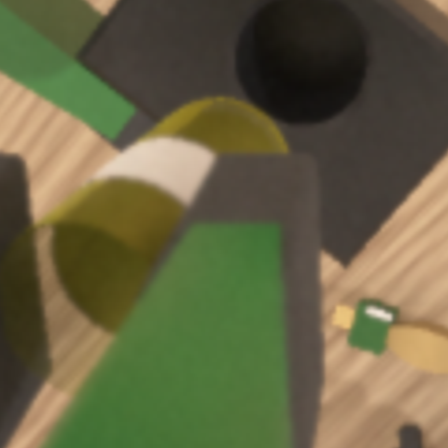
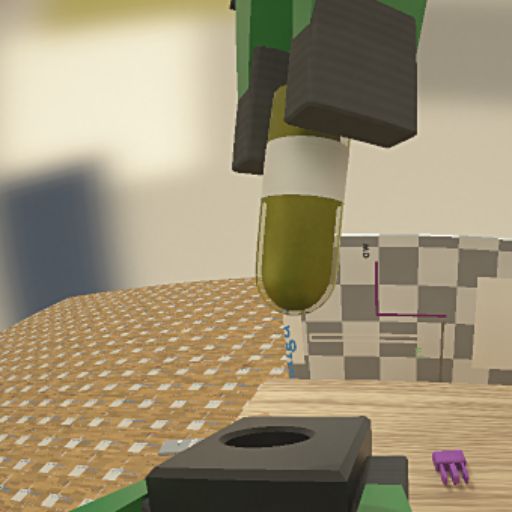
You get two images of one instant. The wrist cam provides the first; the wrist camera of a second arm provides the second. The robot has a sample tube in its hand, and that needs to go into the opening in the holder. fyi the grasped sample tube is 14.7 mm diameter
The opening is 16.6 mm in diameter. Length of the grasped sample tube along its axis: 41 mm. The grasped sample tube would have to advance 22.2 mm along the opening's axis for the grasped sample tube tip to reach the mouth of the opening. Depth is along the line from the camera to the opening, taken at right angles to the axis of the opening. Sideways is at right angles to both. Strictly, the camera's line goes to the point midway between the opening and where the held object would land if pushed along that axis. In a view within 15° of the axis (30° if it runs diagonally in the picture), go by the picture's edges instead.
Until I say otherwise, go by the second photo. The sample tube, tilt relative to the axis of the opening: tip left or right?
Left
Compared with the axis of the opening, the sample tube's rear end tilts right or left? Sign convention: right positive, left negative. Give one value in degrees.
4
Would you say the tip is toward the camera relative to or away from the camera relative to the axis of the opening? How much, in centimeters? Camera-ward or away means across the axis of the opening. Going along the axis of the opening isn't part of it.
Toward, 0.23 cm
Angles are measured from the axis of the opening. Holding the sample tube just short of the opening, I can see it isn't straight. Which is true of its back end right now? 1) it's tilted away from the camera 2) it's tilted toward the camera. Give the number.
2
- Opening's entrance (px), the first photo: (299,63)
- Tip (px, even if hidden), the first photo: (238,149)
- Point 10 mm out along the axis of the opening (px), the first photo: (291,82)
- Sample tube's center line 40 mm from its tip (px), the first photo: (86,308)
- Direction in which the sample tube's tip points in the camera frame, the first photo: [0.15, -0.26, 0.95]
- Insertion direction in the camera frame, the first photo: [0.00, -0.26, 0.96]
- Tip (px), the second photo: (293,315)
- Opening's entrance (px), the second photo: (266,435)
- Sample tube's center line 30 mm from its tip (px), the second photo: (307,152)
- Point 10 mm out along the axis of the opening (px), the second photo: (264,383)
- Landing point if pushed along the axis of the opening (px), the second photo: (297,436)
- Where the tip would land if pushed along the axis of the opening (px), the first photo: (265,97)
